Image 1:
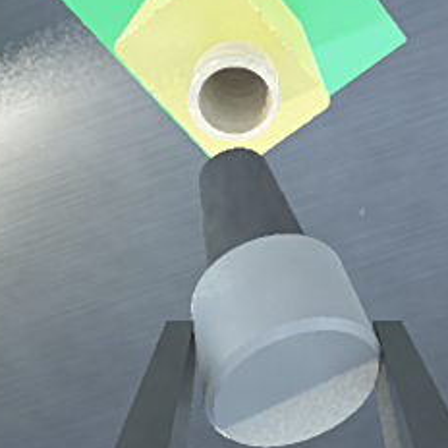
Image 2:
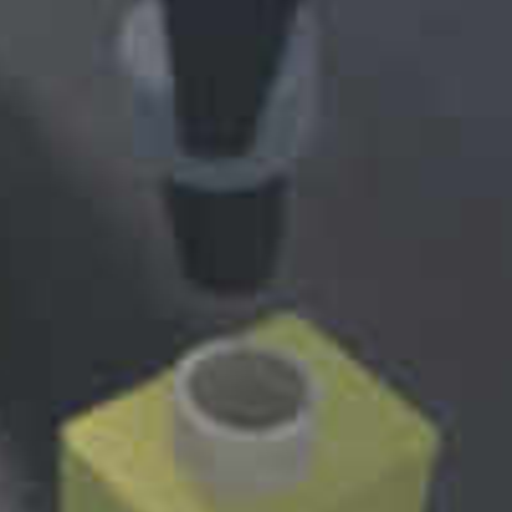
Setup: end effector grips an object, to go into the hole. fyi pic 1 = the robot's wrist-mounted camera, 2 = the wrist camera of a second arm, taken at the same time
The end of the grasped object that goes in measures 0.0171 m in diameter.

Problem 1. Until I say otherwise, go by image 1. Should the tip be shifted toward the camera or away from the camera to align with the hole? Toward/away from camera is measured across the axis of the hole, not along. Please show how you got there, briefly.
Image 1: tip at [234, 176], hole at [234, 101]
Image 2: tip at [227, 257], hole at [247, 388]
Let g be the gap along the axis, d the offset away from image 1's camera, and s the offset to the right in image 1
s ≈ 0.2 mm
In image 1 it looks 15.0 mm out along the axis: 0.41 g + 0.91 d = 15.0
In image 2 it looks 18.1 mm out along the axis: 0.71 g - 0.06 d - 0.7 s = 18.1
Solving: g = 26.1 mm, d = 4.7 mm
=> toward
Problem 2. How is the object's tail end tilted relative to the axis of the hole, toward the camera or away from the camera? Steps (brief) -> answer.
Tip at [234, 176]
30 mm back along its center line: [271, 300]
If it were straight, that would be at [232, 287]
The difference has a component of 16.9 px away from the camera
At about 5.39 px/mm, that's 16.9 / 5.39 = 3.1 mm
Its tail end leans asin(3.1 / 30) = 6° that way, so its tip points toward the camera
=> away
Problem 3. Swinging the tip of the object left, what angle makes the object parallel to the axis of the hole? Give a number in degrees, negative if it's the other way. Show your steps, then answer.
Tip at [234, 176]
30 mm back along its center line: [271, 300]
If it were straight, that would be at [232, 287]
The difference has a component of 39.7 px right
At about 6.7 px/mm, that's 39.7 / 6.7 = 5.9 mm
Its tail end leans asin(5.9 / 30) = 11° that way, so its tip points left
=> -11
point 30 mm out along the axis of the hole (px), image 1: [233, 165]
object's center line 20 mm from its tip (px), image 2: [223, 164]
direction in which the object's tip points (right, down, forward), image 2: [0.12, 0.65, 0.75]
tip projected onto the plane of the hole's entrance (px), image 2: [214, 387]
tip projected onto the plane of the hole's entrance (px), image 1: [235, 119]
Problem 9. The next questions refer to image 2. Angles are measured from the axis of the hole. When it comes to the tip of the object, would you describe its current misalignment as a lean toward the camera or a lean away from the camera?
Away
